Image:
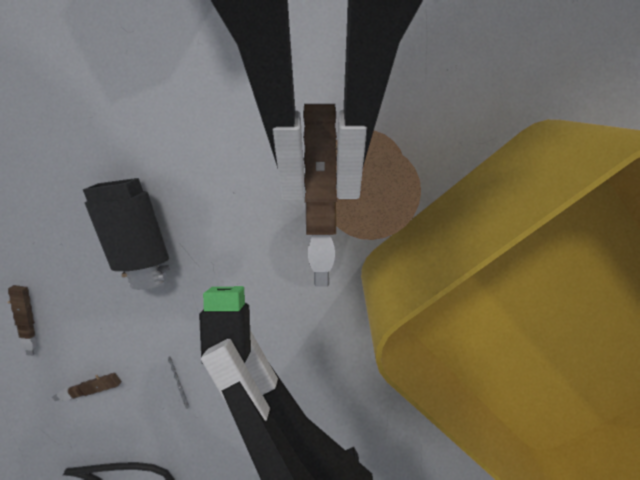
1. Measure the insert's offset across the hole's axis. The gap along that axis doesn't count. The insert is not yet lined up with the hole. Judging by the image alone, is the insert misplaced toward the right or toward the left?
Toward the right
